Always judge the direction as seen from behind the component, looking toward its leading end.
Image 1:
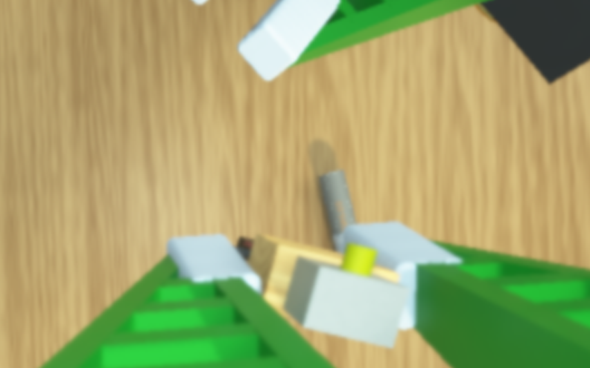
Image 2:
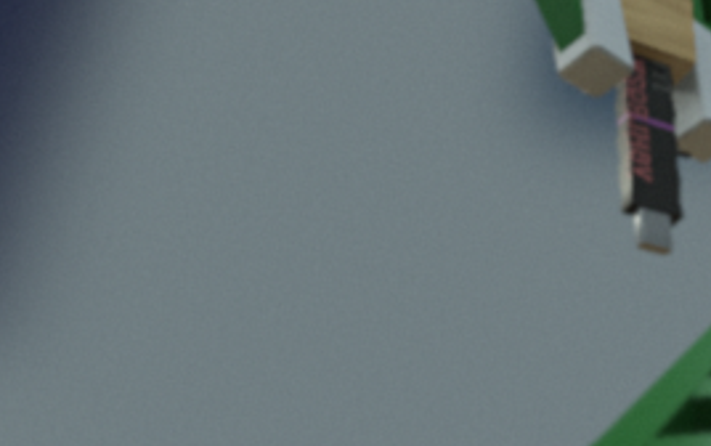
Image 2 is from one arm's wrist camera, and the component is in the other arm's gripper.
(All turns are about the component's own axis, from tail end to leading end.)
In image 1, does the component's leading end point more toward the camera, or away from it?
Away
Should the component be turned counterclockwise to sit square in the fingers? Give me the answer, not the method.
Yes
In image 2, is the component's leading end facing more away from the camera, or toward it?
Toward
